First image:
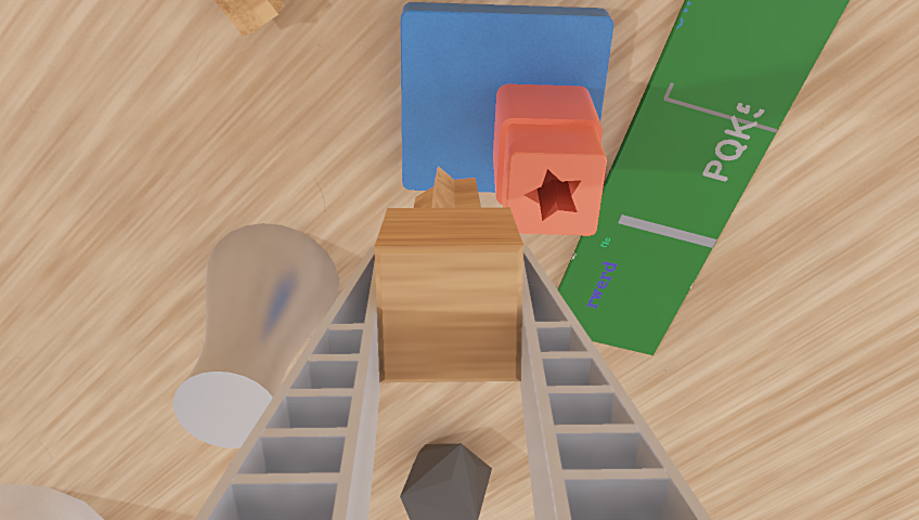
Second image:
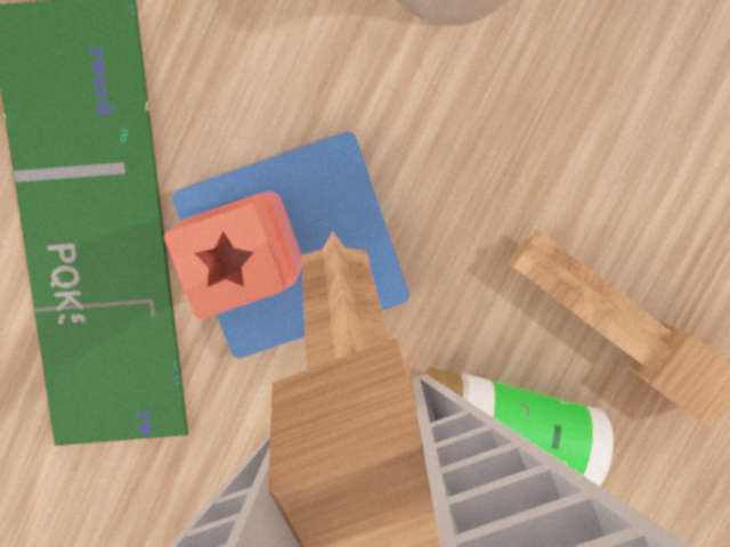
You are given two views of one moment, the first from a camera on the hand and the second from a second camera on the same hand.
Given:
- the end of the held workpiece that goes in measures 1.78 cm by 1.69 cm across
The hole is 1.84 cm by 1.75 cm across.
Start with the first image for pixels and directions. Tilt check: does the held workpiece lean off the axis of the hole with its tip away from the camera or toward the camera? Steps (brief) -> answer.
If it were straight, the held workpiece would be seen about 28° from end-on
It's seen about 12° from end-on
Its tail end leans 28 - 12 = 16° toward the camera, so its tip points away from the camera
=> away
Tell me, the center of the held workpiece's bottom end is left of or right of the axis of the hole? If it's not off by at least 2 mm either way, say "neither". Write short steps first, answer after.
Tip at (448,196), hole at (554,195)
Gap along the axis ≈ 18.7 mm
Pushed straight in, it lands at (449,167)
Its miss has a component of 101.8 px left
Scale that way ≈ 3.27 px/mm
Offset = 101.8 / 3.27 = 31.1 mm
=> left
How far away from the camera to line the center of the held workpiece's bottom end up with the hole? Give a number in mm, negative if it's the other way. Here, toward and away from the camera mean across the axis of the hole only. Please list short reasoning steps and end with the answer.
The first image: tip at (448,196), hole at (554,195)
The second image: tip at (334,262), hole at (224,262)
Let g be the gap along the axis, d the offset away from the first image's camera, and s the offset to the right in the first image
s ≈ -31.1 mm
In the first image it looks -6.0 mm out along the axis: 0.49 g + 0.87 d + 0.12 s = -6.0
In the second image it looks 17.6 mm across the axis (down is positive): -0.99 d - 0.14 s = 17.6
Solving: g = 19.1 mm, d = -13.4 mm
=> 13.4
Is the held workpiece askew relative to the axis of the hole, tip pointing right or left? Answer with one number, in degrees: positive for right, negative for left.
-3
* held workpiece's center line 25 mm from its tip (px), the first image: (448,216)
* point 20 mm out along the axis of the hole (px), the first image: (561,228)
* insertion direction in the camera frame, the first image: [0.00, -0.54, 0.84]
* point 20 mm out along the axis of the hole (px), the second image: (211,271)
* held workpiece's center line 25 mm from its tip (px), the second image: (340,303)
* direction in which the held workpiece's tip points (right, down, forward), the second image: [-0.10, -0.42, 0.90]
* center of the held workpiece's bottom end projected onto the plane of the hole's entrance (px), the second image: (336,254)
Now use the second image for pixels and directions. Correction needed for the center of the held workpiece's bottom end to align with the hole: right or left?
left
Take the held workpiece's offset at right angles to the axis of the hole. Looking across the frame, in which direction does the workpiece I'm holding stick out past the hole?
To the right.
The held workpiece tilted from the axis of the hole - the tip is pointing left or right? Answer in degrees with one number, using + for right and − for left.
-5
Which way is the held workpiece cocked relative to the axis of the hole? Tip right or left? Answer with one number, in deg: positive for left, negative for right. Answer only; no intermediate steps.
5
